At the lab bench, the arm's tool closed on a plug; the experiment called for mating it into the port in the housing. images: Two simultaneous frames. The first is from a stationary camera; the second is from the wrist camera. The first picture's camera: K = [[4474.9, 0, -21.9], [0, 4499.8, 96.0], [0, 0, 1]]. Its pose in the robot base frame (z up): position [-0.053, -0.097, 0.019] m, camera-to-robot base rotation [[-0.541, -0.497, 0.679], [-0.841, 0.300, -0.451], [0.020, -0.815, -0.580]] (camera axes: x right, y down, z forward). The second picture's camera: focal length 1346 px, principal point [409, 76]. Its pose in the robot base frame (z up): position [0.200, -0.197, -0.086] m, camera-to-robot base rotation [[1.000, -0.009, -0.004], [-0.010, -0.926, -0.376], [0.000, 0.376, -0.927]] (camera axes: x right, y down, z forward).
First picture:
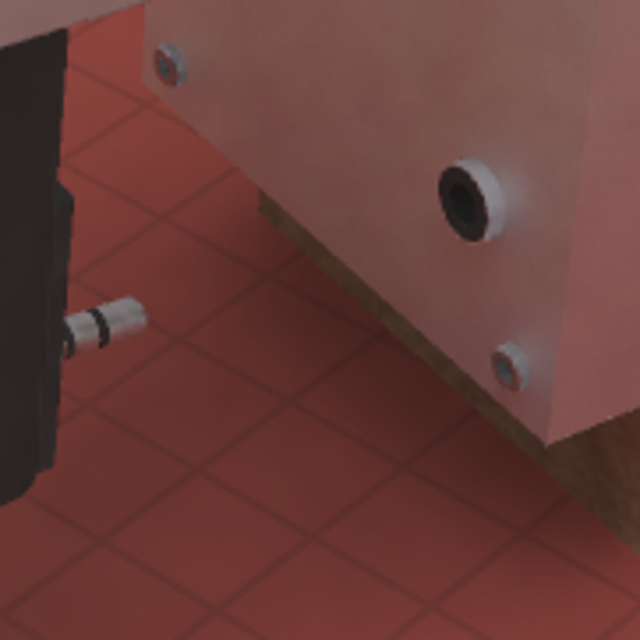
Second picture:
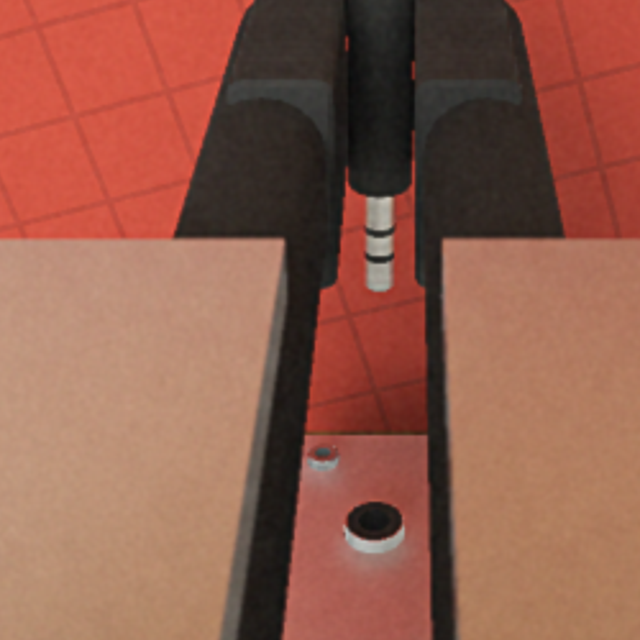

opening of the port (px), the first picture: [463, 204]

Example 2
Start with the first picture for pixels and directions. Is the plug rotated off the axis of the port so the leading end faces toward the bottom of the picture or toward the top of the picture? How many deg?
3 degrees down

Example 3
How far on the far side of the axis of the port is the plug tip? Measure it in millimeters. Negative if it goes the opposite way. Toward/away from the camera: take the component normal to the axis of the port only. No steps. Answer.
0.2
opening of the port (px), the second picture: [374, 520]
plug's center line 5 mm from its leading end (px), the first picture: [90, 330]
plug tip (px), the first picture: [139, 314]
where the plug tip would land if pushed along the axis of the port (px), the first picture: [457, 192]
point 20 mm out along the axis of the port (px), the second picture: [372, 389]
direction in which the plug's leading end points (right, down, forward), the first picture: [0.85, -0.24, 0.46]

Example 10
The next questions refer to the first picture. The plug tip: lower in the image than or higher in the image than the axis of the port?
higher

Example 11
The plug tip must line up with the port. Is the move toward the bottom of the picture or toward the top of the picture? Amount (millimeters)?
1.1 mm down
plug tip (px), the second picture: [379, 286]
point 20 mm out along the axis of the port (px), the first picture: [283, 273]
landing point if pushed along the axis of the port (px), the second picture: [381, 524]
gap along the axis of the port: 34.9 mm

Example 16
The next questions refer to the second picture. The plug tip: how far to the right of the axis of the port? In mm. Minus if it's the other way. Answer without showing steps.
0.9

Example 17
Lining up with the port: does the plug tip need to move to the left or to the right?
left
